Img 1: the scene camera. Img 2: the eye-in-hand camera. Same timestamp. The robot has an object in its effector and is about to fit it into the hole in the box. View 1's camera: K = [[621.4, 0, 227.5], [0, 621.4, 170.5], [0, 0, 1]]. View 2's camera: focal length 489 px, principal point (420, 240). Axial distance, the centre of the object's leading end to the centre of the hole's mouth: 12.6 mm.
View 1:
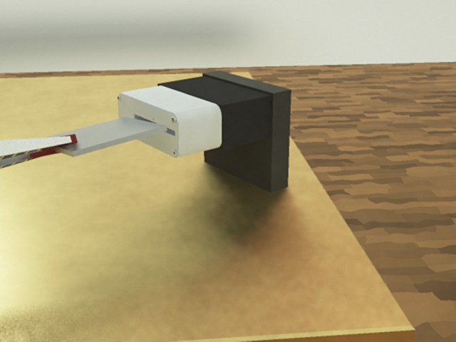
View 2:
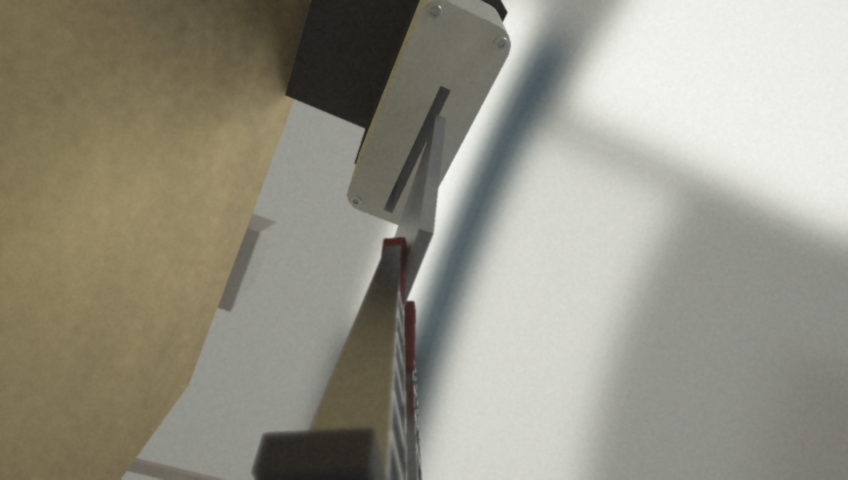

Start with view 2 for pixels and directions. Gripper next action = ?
Swing the object's rear end 3° to the right, pivoting on its leading end. Roll it 6° clockwise, as seen from its rear end. Shift the object 2.6 mm to the left and 8.3 mm nearer to the camera. Then slide it straight in.

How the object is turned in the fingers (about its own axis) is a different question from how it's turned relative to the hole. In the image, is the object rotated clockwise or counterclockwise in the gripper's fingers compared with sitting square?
clockwise

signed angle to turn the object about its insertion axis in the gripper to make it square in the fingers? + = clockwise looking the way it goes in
-23°
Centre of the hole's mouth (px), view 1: (153, 124)
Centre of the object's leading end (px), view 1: (145, 123)
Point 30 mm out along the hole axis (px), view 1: (123, 130)
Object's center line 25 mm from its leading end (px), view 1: (120, 130)
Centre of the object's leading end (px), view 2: (417, 184)
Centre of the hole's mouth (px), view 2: (414, 154)
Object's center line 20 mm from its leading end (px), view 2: (413, 207)
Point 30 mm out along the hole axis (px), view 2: (411, 186)
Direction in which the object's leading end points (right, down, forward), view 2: [0.08, -0.58, 0.81]
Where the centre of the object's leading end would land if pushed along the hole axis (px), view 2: (418, 171)
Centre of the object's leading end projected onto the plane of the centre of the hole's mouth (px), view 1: (157, 120)

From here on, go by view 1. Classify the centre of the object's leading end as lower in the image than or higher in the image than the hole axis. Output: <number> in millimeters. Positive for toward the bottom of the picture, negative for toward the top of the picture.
-2.6

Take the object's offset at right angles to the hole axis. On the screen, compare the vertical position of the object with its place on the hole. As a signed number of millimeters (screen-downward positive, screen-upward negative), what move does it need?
+2.6 mm
